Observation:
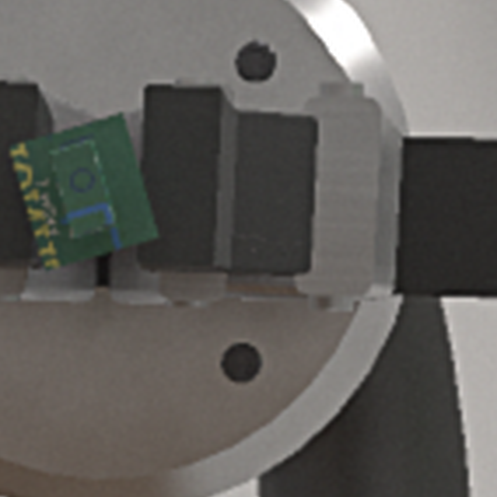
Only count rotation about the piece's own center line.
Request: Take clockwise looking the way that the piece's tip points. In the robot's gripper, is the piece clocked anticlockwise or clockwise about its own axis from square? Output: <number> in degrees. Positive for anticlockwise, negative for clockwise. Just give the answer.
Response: -18

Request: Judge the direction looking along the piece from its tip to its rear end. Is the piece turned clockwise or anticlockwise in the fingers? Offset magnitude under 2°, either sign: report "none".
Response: anticlockwise

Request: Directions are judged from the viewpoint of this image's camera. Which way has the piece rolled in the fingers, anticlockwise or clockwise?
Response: anticlockwise

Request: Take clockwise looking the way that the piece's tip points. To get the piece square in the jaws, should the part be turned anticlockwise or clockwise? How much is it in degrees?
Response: anticlockwise, 18°
